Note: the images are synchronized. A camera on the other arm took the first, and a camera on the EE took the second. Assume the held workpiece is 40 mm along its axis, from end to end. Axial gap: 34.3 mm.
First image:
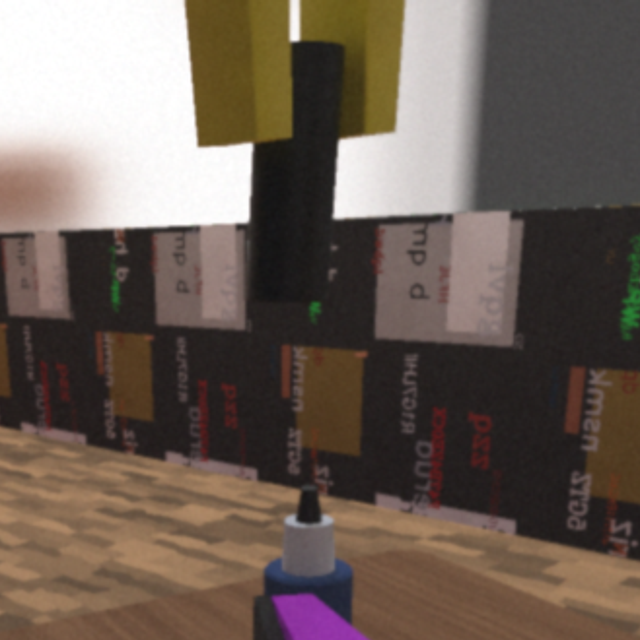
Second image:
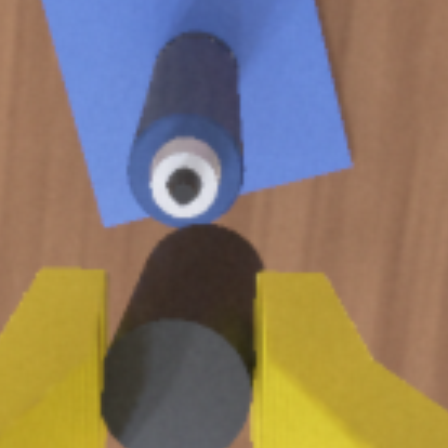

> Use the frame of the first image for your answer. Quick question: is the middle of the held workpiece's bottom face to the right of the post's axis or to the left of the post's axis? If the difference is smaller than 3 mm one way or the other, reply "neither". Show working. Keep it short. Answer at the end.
Leading end at (286, 300), post at (309, 487)
Gap along the axis ≈ 34.3 mm
Pushed straight on, it lands at (284, 487)
Its miss has a component of 24.5 px to the left
Scale that way ≈ 5.39 px/mm
Offset = 24.5 / 5.39 = 4.5 mm
Final answer: Left

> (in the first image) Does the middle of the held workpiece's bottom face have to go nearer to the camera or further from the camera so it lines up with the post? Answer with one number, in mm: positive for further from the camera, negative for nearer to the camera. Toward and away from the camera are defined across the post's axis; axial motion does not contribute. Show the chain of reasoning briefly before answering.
The first image: leading end at (286, 300), post at (309, 487)
The second image: leading end at (204, 283), post at (183, 195)
Let g be the gap along the axis, d the offset away from the first image's camera, and s the offset to the right in the first image
s ≈ -4.5 mm
In the first image it looks 33.2 mm out along the axis: 0.97 g + 0.26 d = 33.2
In the second image it looks 10.0 mm out along the axis: 0.21 g + 0.82 d - 0.54 s = 10.0
Solving: g = 34.1 mm, d = 0.5 mm
Final answer: -0.5
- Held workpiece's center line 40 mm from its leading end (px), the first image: (300, 50)
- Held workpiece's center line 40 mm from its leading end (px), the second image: (173, 393)
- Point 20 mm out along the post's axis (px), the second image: (179, 228)
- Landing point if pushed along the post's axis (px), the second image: (207, 218)
